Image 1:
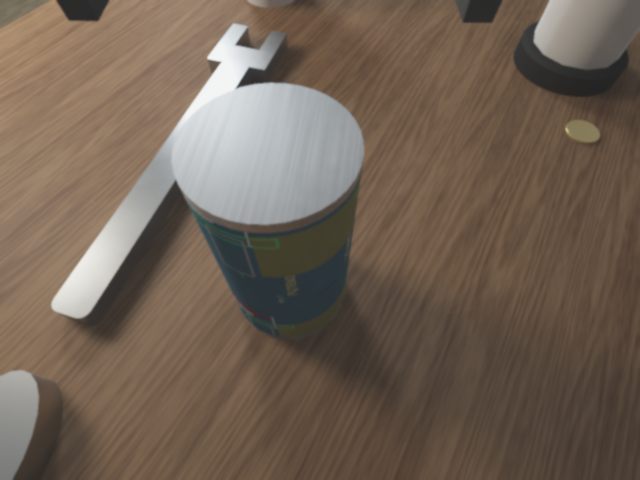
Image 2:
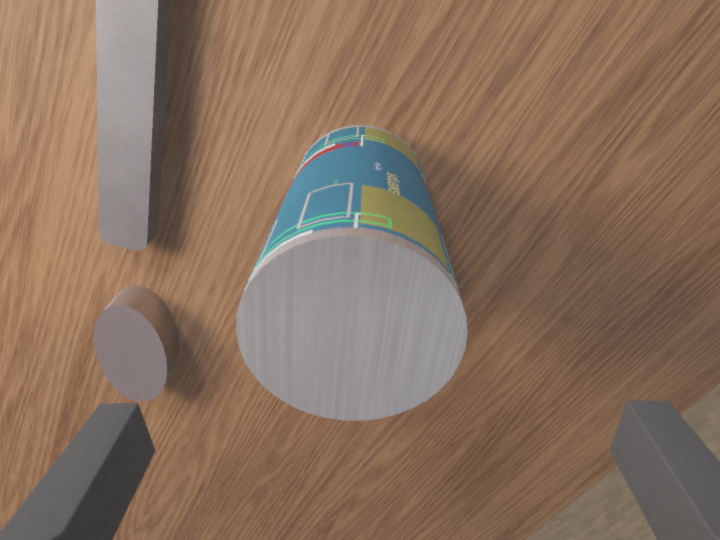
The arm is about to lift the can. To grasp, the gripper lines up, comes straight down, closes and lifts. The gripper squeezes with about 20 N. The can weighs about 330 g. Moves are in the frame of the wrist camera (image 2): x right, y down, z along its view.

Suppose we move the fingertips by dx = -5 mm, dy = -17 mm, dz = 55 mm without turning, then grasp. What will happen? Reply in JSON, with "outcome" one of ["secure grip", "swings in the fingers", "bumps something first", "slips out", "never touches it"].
{"outcome": "secure grip"}
